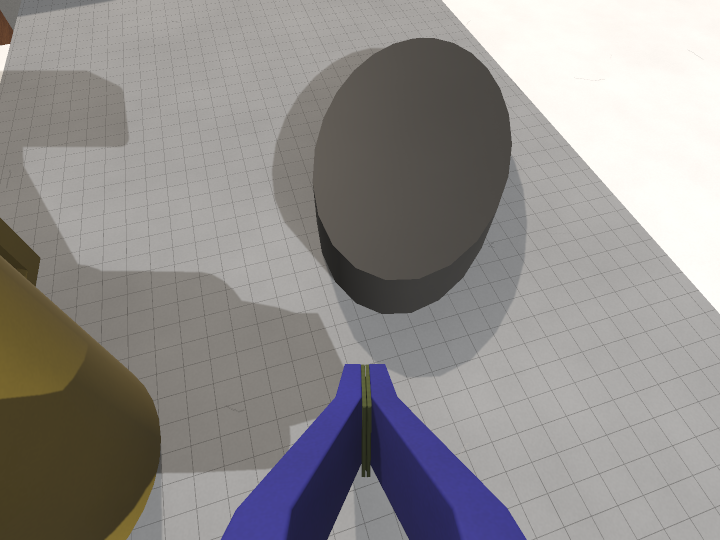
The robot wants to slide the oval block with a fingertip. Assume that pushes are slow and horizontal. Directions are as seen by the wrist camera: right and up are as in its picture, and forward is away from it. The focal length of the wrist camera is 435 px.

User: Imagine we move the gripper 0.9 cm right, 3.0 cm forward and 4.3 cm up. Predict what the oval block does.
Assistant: It slides along with almost no turn.
